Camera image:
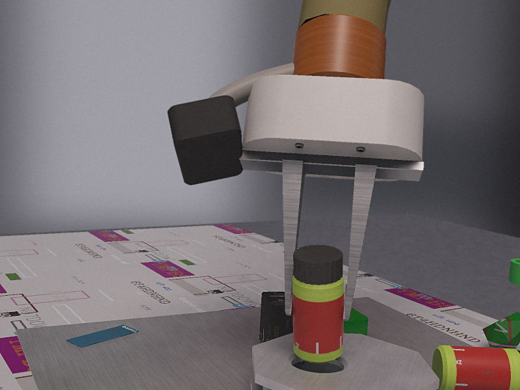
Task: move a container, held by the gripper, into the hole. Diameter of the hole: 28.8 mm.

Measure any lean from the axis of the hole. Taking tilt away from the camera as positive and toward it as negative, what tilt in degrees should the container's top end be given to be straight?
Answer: +10.7°
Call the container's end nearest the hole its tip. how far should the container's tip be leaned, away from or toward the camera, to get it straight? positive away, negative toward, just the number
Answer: -10.7°
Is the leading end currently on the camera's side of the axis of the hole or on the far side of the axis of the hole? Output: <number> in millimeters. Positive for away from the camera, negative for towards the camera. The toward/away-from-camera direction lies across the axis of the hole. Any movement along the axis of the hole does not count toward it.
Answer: 5.7
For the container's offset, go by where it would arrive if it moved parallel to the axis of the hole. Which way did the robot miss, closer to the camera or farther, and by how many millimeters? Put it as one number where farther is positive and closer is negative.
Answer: +5.7 mm
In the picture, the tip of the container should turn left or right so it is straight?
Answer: left
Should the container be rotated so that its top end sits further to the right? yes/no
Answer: yes
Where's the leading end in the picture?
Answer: [318, 351]
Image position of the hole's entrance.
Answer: [317, 361]
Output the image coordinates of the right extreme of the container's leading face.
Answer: [339, 352]
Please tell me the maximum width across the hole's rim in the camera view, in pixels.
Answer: 52 px
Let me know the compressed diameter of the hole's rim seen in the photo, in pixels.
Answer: 19 px
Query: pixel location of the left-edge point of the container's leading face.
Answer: [297, 351]
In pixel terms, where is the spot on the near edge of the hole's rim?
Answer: [317, 371]
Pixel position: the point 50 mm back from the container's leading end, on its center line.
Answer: [318, 269]
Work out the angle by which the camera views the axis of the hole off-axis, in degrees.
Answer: 69.2°
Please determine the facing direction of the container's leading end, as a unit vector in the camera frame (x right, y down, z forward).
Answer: [0.03, 0.95, 0.30]
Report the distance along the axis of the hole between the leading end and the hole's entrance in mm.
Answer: 3.4 mm
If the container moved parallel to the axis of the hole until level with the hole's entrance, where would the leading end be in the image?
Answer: [317, 357]
